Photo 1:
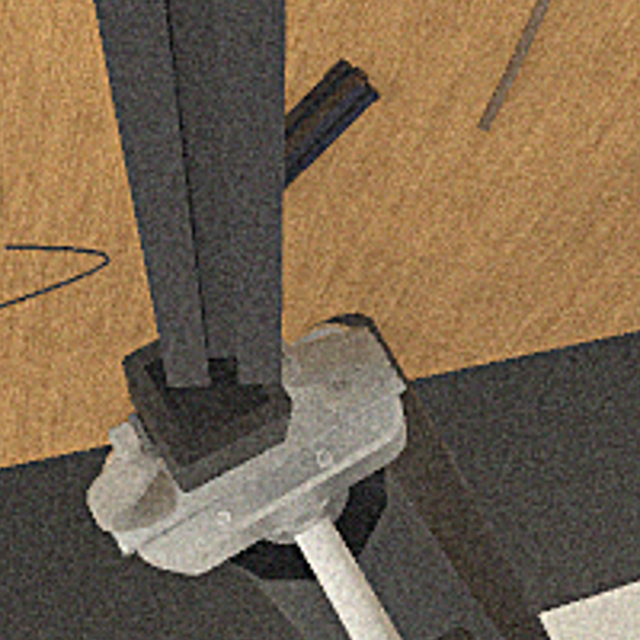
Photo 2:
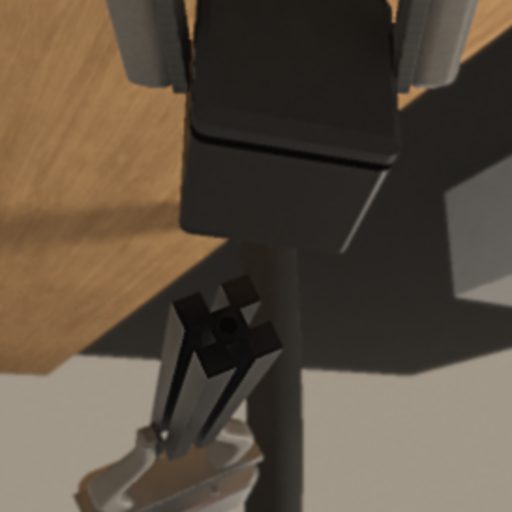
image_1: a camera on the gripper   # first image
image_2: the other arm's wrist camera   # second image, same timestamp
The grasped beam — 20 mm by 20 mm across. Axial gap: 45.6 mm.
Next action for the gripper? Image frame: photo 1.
Tilt the grasped beam's rear end 3° right and 6° toward the camera, pivoting on its tip. Roll it 28° counterclockwise, as seen from its rear end. Move the grasped beam 0.0032 m left and 0.0059 m away from the camera. Then guide it straight in.
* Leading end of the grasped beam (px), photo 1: [223, 334]
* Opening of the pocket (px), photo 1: [206, 383]
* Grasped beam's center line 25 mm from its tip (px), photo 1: [217, 264]
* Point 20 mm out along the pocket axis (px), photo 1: [206, 352]
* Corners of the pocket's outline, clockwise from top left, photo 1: [143, 365], [224, 323], [271, 400], [188, 445]
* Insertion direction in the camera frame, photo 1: [0.04, 0.39, 0.92]
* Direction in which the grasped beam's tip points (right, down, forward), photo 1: [0.09, 0.49, 0.87]
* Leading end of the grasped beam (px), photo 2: [228, 325]
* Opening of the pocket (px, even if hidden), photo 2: [265, 172]
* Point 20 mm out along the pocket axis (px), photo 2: [246, 238]
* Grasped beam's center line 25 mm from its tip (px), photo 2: [214, 356]
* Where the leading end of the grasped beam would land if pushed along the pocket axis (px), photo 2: [266, 205]
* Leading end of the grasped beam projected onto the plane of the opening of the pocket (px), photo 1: [221, 409]
